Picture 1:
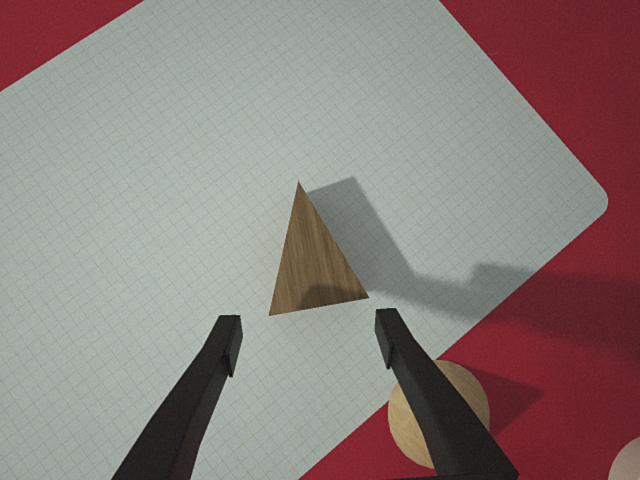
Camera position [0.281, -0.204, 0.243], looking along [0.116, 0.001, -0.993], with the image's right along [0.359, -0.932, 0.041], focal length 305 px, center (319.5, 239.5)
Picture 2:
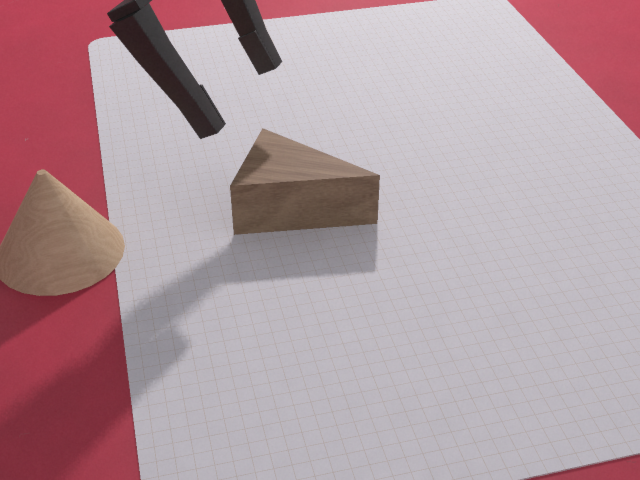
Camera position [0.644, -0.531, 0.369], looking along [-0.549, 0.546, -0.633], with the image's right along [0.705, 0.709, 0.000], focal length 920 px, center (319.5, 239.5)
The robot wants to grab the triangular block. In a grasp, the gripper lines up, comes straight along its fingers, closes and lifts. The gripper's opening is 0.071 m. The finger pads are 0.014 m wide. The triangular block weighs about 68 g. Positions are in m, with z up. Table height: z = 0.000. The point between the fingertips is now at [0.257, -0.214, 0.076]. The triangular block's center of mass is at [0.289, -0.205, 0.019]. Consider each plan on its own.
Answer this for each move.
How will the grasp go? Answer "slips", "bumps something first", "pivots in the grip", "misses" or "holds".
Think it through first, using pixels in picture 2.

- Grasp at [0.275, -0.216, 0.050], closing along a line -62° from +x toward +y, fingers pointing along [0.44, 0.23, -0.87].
Open fingertips: [242, 175] and [281, 116]
Their height above the table: 0.050 m
Way in: clear.
Between the pads: nothing. They close 0.010 m short of it.
Answer: misses

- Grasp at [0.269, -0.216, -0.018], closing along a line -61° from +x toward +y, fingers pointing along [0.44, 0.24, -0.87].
Open fingertips: [241, 258] and [276, 196]
Their height above the table: -0.018 m
Way in: a finger hits the table at [252, 169].
Answer: bumps something first

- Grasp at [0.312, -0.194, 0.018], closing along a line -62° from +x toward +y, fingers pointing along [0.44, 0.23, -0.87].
Open fingertips: [312, 229] and [344, 166]
Their height above the table: 0.018 m
Way in: clear.
The fingers overlap it by 0.028 m from their tips.
Width at the pads: 0.039 m
Once gripped, the pads press on it about 20° from head-on.
Weight: about 68 g
Center of mass: [291, 186]
The pads can hold that.
Answer: holds
